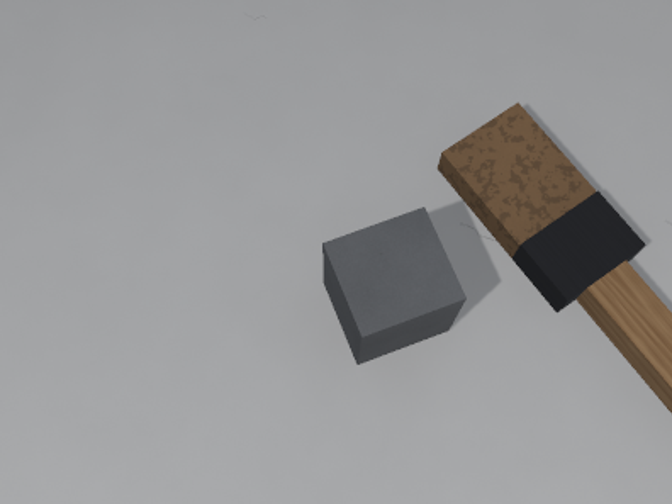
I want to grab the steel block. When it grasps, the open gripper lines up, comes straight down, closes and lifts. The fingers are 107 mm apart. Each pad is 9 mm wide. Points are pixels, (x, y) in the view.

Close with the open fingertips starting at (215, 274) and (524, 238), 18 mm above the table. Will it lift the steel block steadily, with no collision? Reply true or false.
true
